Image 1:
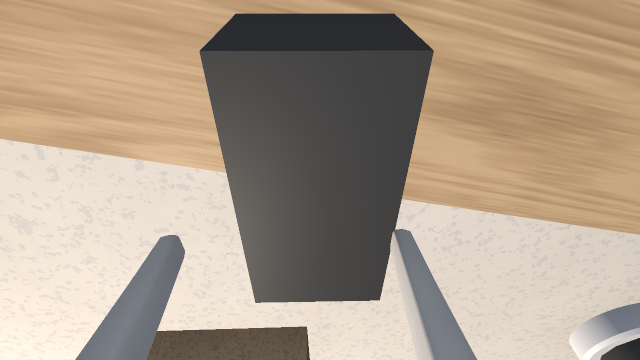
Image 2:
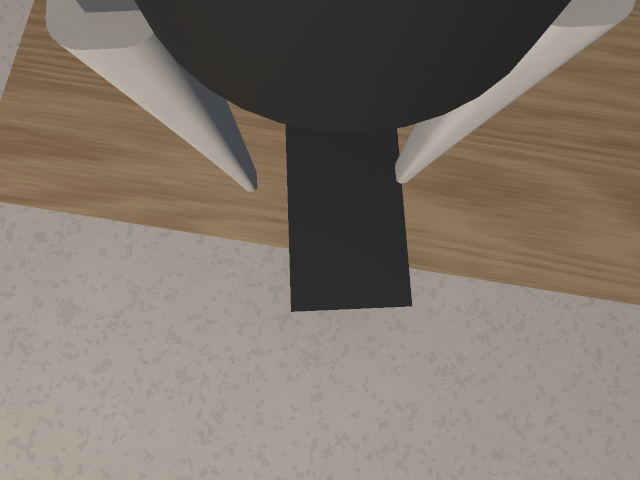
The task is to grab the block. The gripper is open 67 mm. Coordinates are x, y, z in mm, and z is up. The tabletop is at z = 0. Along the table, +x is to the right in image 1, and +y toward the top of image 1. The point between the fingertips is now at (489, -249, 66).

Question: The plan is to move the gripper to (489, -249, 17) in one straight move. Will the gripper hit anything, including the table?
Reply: Yes.

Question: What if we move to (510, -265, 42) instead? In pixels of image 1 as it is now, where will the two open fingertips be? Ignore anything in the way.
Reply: (262, 223) and (424, 219)

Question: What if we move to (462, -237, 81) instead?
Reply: (45, 261) and (305, 254)

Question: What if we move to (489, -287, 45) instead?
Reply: (220, 264) and (370, 260)
